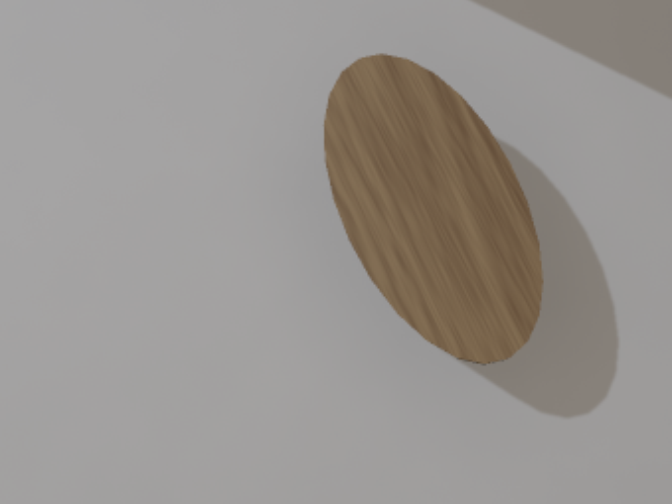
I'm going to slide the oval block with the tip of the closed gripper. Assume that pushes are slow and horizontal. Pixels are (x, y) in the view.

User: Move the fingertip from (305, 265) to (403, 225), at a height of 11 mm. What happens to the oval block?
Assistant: It slides along with almost no turn.
